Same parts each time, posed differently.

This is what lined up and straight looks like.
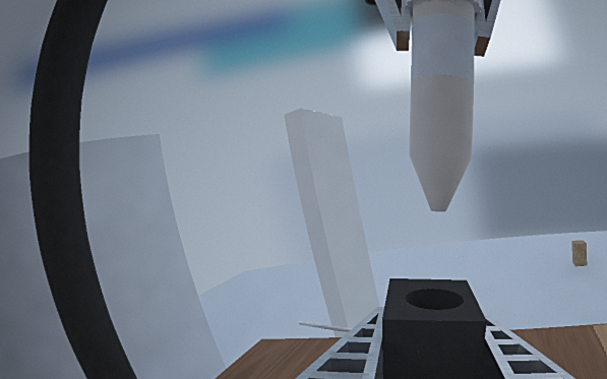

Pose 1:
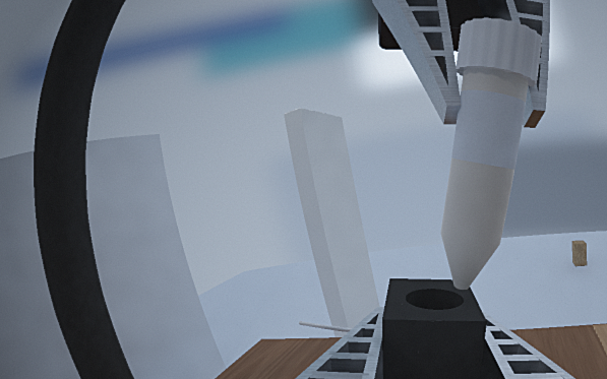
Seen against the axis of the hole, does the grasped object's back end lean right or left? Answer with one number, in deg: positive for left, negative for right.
-6
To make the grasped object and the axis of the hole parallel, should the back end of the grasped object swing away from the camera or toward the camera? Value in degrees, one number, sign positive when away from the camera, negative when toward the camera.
+4
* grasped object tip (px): (461, 286)

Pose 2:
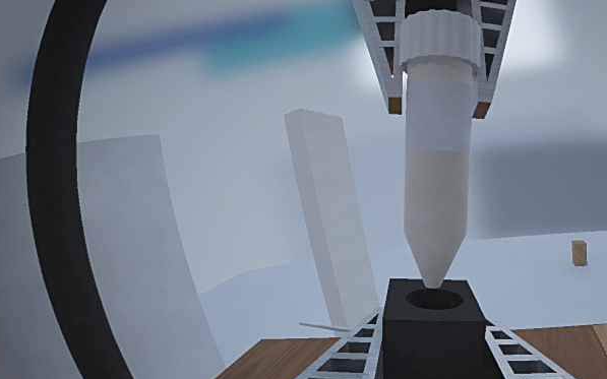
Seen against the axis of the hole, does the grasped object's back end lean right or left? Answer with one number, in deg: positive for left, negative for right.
0
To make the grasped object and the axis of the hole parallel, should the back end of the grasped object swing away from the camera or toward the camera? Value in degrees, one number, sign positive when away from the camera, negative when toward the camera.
-2
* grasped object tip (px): (432, 286)

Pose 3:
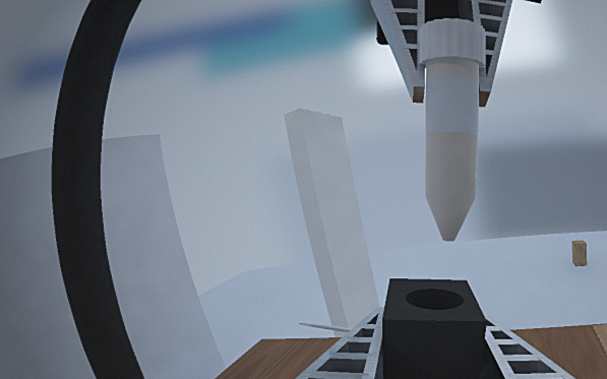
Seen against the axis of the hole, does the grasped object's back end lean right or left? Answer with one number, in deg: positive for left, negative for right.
+1
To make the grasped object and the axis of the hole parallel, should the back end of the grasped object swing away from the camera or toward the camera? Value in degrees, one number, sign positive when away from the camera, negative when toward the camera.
+3
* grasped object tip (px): (448, 239)

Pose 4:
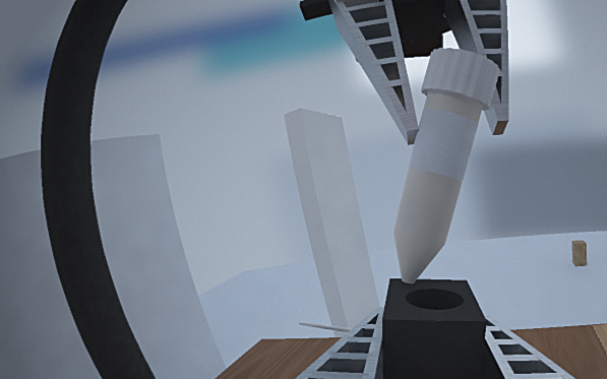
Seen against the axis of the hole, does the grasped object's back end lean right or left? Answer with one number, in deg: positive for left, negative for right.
-12
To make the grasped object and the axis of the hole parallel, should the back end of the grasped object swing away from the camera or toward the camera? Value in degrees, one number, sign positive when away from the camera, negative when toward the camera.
+2
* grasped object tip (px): (407, 281)

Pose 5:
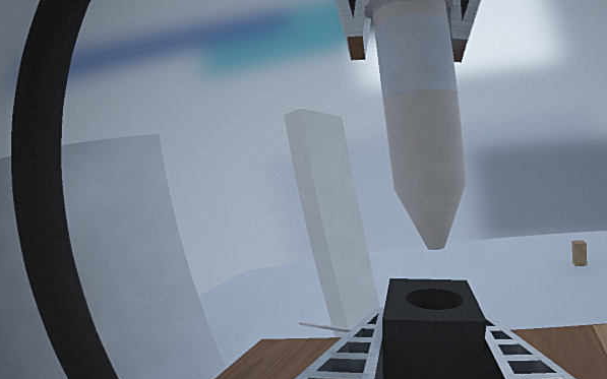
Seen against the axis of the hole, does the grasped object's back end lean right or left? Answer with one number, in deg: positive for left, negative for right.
+7
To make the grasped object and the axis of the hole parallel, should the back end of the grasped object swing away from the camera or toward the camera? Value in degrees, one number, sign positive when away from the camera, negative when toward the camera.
+2
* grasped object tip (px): (436, 247)

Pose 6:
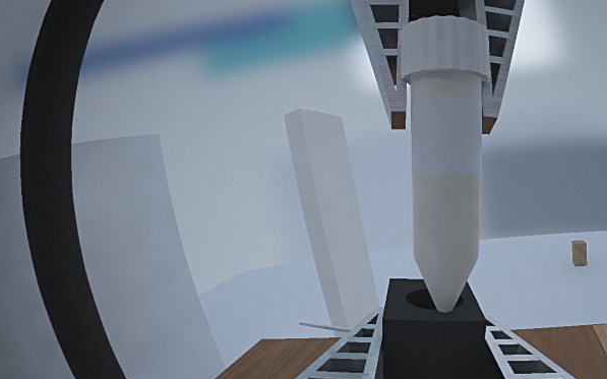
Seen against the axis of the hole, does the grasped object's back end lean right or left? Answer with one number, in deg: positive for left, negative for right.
+2
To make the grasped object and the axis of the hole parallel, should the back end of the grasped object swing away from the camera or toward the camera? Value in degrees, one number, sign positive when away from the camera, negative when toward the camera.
+2
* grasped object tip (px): (444, 309)

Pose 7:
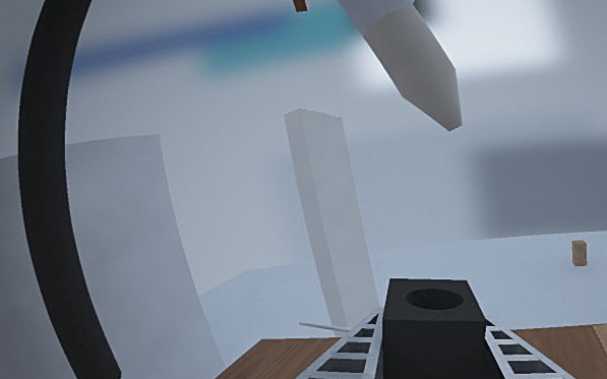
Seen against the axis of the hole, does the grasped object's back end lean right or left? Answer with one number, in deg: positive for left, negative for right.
+31
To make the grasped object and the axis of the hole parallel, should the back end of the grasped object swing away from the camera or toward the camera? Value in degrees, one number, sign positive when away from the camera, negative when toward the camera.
+7
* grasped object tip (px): (455, 128)
